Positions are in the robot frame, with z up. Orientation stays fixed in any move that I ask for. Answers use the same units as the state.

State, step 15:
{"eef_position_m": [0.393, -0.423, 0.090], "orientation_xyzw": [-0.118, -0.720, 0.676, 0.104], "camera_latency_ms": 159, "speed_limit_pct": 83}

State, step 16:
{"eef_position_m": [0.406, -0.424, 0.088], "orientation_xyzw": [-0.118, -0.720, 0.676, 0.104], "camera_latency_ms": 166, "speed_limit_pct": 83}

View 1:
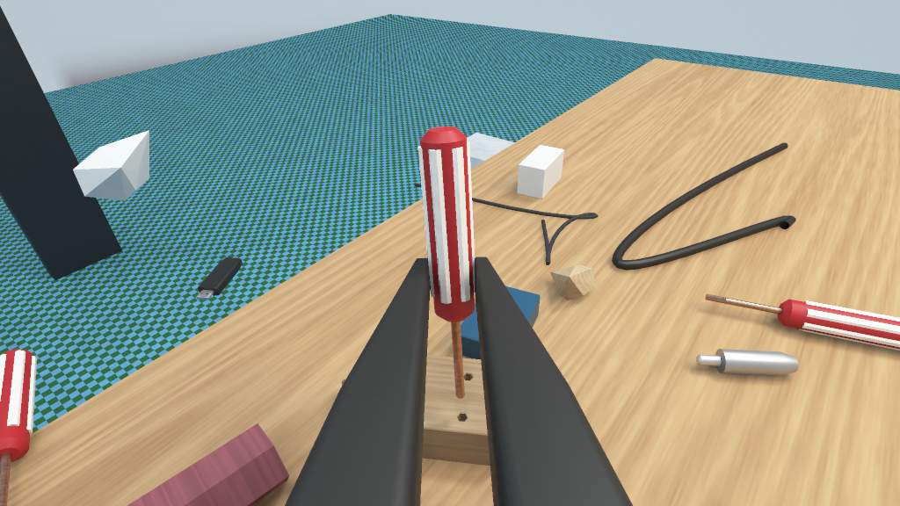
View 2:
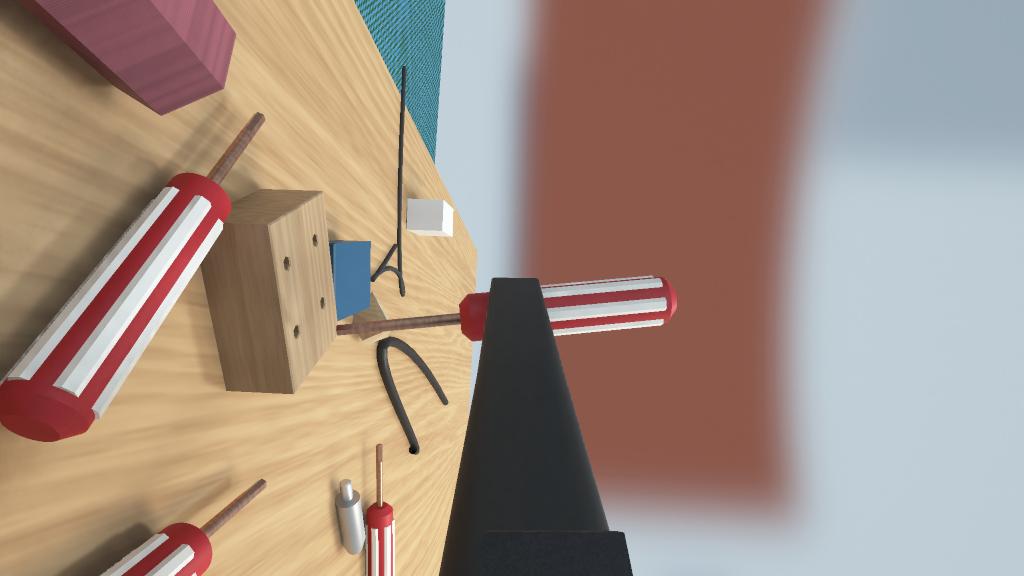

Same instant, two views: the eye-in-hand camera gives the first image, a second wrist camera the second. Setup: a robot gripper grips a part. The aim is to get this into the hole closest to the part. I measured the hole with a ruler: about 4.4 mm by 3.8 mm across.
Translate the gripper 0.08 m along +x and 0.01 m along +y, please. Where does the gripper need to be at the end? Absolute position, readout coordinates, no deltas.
[0.486, -0.414, 0.088]
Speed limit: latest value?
83%
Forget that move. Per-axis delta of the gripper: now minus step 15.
[0.013, -0.001, -0.002]
